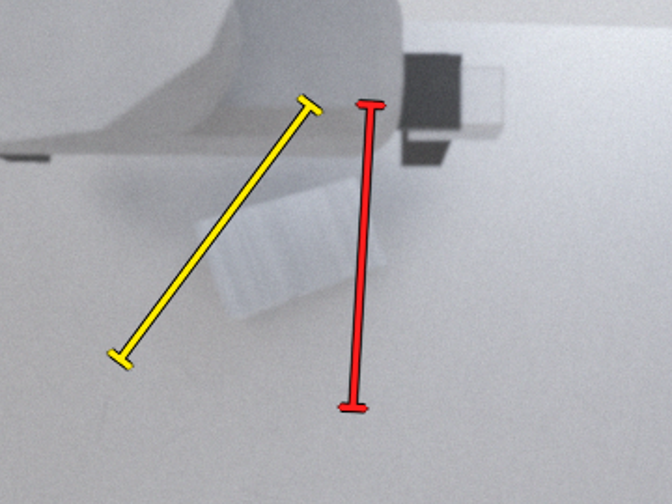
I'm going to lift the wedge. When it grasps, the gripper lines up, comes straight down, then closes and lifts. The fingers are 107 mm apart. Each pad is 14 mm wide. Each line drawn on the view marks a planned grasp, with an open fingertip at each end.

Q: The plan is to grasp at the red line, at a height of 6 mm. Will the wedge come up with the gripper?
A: No.
